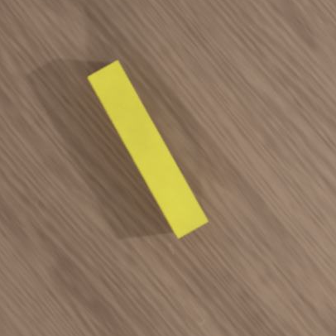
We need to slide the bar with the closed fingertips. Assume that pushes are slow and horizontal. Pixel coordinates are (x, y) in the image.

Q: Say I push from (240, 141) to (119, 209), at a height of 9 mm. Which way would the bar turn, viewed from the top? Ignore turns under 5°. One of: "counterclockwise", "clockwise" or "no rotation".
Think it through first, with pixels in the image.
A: In the image, it goes mostly left.
The center of mass is at (146, 148).
The push's line passes below the center of mass.
Pushing left, below the center of mass, turns it clockwise.
Answer: clockwise
